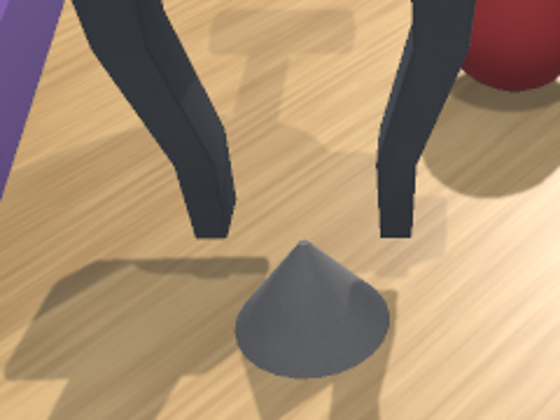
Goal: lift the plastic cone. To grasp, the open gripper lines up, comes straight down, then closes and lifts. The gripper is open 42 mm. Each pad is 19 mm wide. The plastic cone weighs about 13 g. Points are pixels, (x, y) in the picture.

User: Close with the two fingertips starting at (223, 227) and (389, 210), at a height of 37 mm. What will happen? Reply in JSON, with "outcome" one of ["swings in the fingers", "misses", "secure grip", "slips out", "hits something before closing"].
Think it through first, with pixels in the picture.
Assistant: Way in: clear.
Between the pads: nothing. They close 8 mm short of it.
Answer: {"outcome": "misses"}
